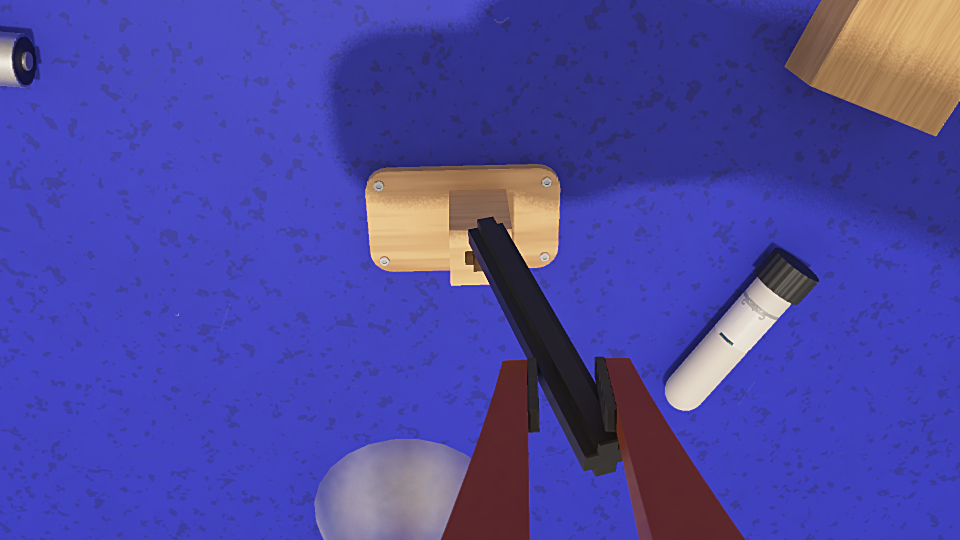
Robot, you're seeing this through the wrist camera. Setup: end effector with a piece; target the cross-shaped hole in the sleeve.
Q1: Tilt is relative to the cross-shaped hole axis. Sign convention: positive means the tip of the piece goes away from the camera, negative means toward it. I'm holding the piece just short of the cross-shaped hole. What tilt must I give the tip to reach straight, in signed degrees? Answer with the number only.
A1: 9
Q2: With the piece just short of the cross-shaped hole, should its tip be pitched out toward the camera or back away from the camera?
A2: Back away from the camera
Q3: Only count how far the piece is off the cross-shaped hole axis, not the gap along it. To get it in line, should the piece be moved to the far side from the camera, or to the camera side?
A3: To the far side from the camera, 31 mm.
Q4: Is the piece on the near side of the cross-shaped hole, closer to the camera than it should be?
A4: Yes
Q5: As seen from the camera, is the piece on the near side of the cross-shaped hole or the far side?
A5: near
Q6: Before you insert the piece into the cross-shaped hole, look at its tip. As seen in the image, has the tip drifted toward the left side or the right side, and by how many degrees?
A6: The left side, 14 degrees
